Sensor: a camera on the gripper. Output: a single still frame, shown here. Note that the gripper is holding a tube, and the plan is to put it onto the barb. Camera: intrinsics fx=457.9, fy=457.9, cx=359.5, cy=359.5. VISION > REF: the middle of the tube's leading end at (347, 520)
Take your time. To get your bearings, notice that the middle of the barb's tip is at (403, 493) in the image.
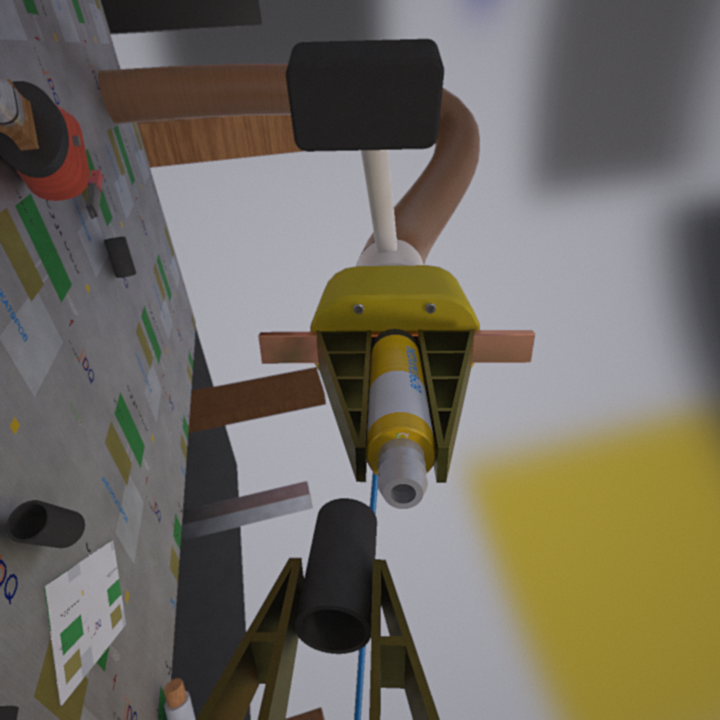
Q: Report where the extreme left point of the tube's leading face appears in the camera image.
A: (317, 518)
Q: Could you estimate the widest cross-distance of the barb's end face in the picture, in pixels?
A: 40 px
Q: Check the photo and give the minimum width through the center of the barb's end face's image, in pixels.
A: 31 px
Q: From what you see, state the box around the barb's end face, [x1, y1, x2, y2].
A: [383, 478, 423, 509]
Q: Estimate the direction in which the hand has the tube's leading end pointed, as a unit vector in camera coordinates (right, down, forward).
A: [0.07, -0.45, 0.89]
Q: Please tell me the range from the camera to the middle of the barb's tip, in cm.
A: 13.6 cm
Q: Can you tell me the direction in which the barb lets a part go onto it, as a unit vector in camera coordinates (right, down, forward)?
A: [0.04, -0.43, 0.90]
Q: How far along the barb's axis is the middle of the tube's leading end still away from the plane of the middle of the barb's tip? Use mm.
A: 0.5 mm
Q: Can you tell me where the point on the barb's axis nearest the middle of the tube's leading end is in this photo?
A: (403, 495)
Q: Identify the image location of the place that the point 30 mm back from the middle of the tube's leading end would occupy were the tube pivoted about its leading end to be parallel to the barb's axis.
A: (338, 615)
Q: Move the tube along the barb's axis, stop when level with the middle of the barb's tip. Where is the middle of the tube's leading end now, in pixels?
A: (347, 519)
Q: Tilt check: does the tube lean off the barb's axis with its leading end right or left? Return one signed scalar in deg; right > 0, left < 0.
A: 2
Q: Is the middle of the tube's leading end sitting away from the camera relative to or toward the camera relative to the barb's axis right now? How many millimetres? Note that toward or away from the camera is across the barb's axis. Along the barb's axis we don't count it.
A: away, 10.2 mm
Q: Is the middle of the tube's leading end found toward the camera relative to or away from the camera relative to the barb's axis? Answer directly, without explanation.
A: away
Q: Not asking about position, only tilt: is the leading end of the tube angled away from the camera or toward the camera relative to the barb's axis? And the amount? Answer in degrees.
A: toward, 1 degree
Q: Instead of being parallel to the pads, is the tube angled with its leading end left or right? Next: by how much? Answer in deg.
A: right, 2 degrees
